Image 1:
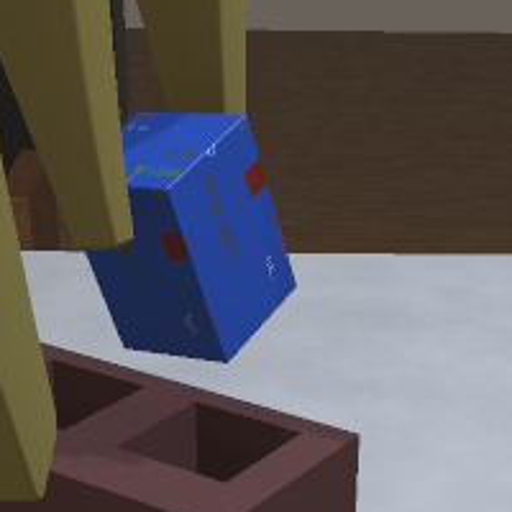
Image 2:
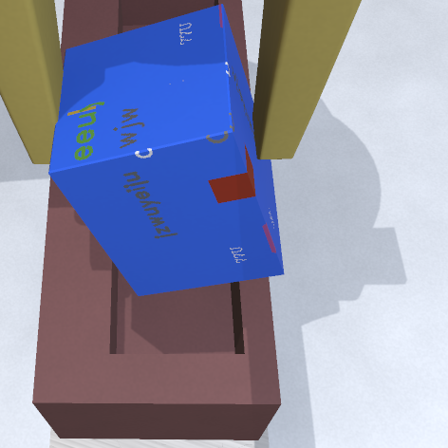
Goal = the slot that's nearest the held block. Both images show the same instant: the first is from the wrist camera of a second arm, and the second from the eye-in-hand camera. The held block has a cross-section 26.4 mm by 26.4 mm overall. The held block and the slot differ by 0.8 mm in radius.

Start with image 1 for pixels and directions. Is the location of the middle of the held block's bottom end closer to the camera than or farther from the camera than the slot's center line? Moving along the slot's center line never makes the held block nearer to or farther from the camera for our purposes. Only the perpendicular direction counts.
farther

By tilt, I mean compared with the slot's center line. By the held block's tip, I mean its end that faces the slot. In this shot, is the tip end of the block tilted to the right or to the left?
It's tilted to the right.

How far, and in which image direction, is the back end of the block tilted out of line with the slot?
16.2° to the left

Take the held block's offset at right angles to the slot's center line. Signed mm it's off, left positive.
-0.6 mm

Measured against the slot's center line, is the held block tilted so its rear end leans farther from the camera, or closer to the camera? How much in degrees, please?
10.3 degrees closer

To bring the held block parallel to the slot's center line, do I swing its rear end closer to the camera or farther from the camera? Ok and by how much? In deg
10.3 degrees farther

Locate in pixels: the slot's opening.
(209, 439)

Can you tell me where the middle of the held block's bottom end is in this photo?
(210, 318)

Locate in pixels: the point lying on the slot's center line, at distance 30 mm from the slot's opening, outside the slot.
(207, 301)

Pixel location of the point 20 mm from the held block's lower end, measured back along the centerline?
(180, 231)

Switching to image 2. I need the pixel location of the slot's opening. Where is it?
(175, 291)

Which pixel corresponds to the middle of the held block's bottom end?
(206, 225)

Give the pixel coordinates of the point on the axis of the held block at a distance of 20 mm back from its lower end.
(174, 159)

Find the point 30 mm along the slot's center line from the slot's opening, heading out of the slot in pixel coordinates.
(176, 227)

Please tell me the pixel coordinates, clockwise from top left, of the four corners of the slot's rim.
(112, 235), (235, 233), (244, 354), (109, 354)

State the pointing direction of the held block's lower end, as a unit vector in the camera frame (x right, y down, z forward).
[0.37, 0.55, 0.74]

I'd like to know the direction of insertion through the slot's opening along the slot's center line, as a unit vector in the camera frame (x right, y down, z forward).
[0.08, 0.48, 0.88]

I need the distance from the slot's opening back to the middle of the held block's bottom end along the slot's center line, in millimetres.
23.9

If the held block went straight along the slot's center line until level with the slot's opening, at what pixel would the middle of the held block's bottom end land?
(201, 276)

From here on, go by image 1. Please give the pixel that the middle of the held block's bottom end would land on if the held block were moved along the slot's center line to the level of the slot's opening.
(212, 426)

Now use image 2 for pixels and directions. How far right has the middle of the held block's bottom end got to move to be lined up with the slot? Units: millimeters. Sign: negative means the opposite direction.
-5.5
